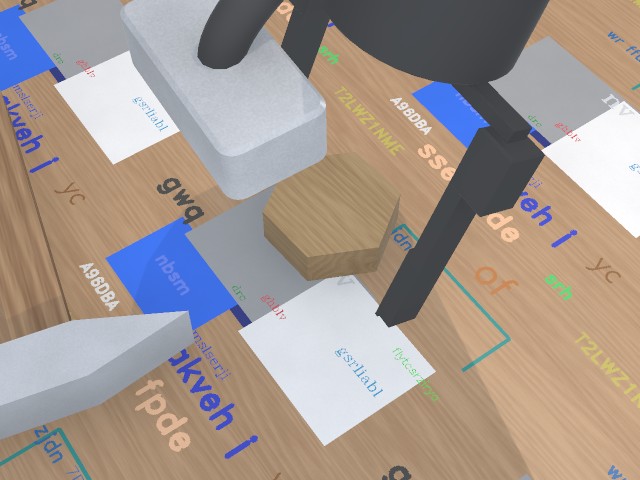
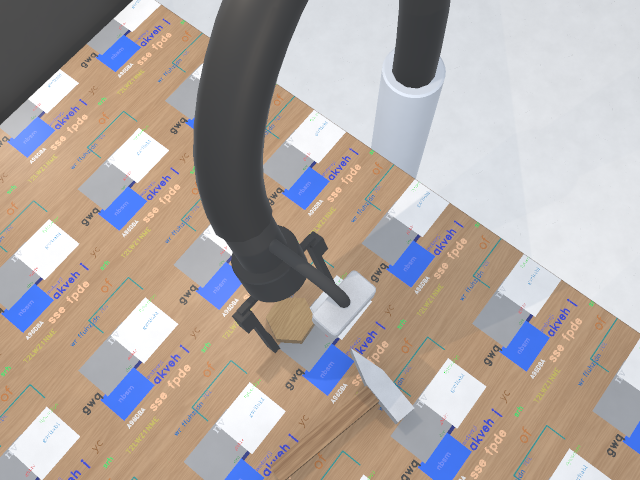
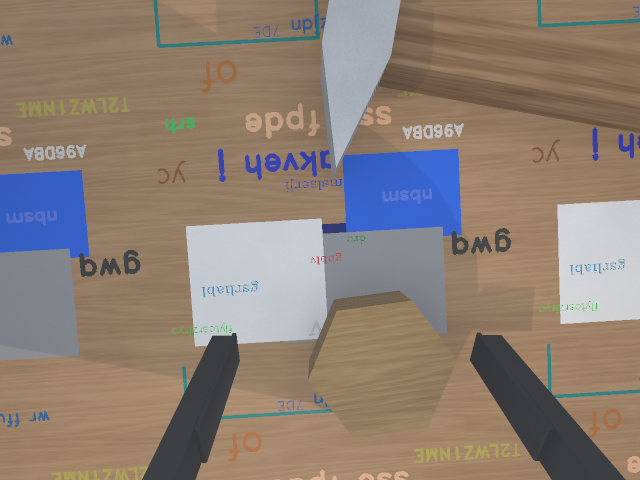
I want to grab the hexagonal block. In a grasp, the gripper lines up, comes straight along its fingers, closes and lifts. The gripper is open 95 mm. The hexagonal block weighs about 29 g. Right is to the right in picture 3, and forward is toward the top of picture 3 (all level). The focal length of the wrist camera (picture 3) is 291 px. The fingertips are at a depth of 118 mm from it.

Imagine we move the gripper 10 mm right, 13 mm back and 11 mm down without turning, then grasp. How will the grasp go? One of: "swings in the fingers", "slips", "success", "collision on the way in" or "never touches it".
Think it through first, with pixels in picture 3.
Open fingertips: (268, 365) and (481, 365)
Their height above the table: 9 mm
Way in: clear.
The fingers overlap it by 14 mm from their tips.
Width at the pads: 60 mm
Once gripped, the pads press on it about 10° from head-on.
Weight: about 29 g
Center of mass: (377, 359)
The pads can hold that.
Answer: success

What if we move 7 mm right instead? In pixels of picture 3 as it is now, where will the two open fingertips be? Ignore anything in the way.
(255, 346) and (489, 346)
